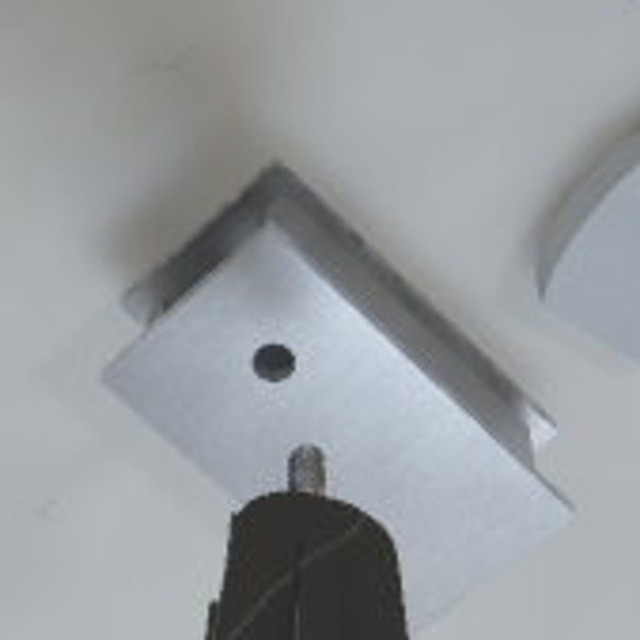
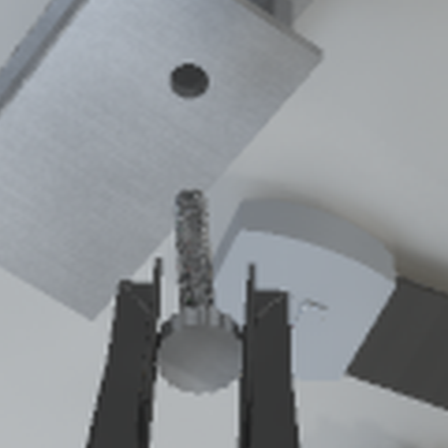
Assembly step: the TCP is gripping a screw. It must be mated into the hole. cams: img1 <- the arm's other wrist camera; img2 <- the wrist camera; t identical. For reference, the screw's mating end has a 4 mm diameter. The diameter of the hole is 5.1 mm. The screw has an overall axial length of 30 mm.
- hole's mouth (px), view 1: (274, 363)
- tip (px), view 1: (307, 460)
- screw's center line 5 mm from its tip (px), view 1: (306, 482)
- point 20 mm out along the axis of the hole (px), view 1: (266, 455)
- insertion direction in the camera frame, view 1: [0.04, -0.38, 0.92]
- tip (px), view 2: (190, 201)
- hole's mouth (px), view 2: (189, 81)
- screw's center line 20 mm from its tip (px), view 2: (196, 301)
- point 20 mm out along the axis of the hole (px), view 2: (181, 164)
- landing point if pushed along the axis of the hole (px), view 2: (198, 110)
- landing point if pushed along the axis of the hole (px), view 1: (311, 360)

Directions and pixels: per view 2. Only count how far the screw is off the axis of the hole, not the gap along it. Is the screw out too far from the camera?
Yes

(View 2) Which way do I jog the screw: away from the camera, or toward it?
toward

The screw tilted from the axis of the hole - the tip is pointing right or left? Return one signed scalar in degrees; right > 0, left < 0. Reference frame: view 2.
-5
